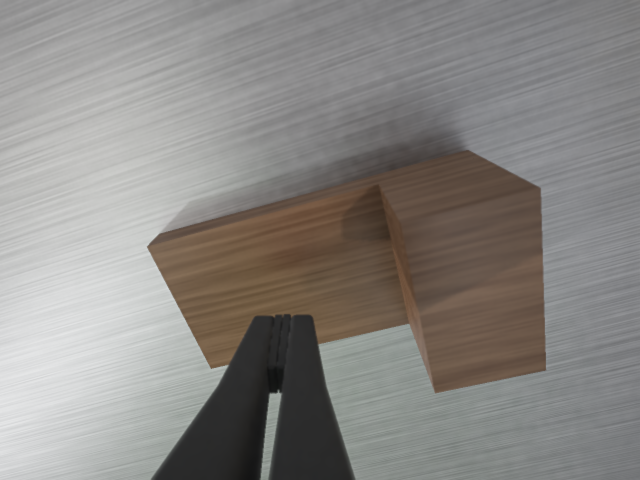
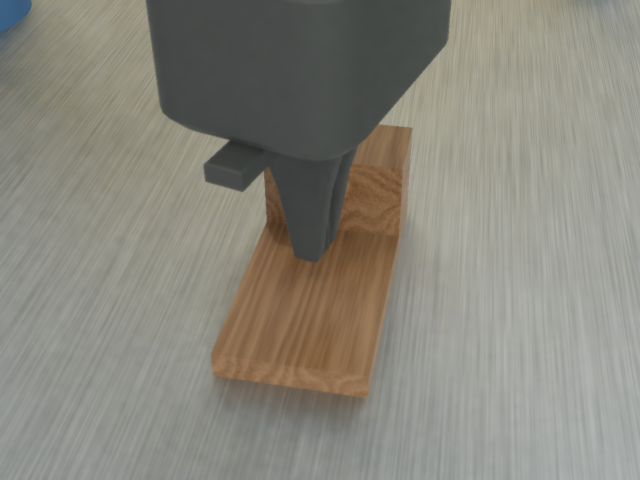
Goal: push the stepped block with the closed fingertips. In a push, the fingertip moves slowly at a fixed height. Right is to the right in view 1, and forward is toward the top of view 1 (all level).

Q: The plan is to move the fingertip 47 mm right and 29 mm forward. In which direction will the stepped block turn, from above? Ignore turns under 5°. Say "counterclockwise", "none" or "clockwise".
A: clockwise
